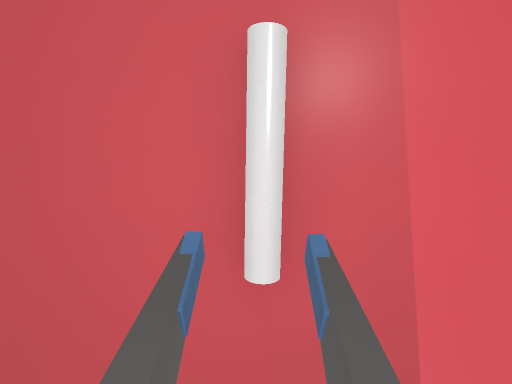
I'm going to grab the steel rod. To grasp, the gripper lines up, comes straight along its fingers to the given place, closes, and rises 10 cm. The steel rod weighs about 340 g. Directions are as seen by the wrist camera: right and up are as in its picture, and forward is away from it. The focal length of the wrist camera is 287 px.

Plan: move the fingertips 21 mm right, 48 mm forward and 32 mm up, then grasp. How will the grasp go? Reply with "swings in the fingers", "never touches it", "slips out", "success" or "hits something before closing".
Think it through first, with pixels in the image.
Open fingertips: (260, 166) and (330, 168)
Their height above the table: 15 mm
Way in: a finger hits the steel rod at (258, 183).
Answer: hits something before closing
